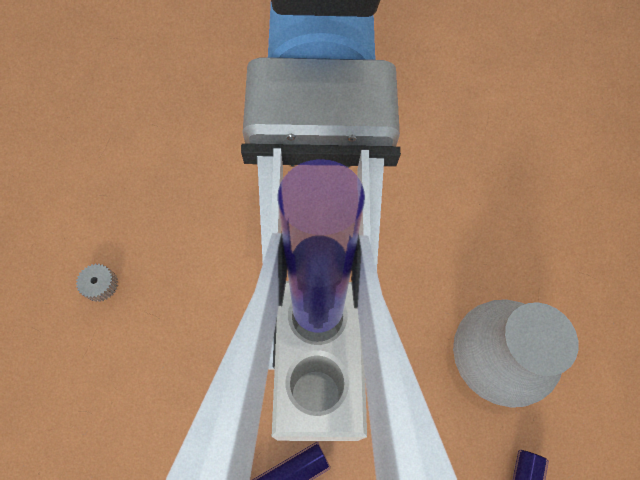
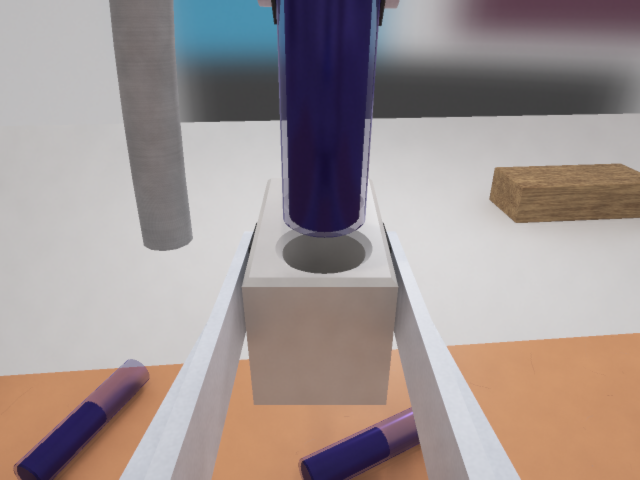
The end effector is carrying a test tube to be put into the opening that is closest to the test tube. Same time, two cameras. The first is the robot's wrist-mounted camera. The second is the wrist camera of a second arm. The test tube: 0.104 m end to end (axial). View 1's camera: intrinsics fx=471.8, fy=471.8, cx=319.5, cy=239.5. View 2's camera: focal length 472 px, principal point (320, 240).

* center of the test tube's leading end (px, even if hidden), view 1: (318, 308)
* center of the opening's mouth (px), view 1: (317, 315)
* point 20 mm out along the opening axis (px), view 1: (318, 302)
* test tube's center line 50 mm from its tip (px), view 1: (319, 268)
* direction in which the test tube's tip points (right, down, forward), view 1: [-0.01, 0.43, 0.90]
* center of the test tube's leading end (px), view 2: (324, 219)
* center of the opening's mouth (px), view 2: (323, 246)
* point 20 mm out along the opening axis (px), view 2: (324, 185)
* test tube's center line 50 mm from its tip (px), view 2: (327, 32)
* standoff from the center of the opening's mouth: 9.6 mm
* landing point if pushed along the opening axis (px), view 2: (324, 247)
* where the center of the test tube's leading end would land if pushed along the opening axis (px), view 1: (317, 313)
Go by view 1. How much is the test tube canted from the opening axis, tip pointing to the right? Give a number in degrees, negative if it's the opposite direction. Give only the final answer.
1
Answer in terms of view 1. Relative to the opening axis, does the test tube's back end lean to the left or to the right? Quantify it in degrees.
left, 1 degree
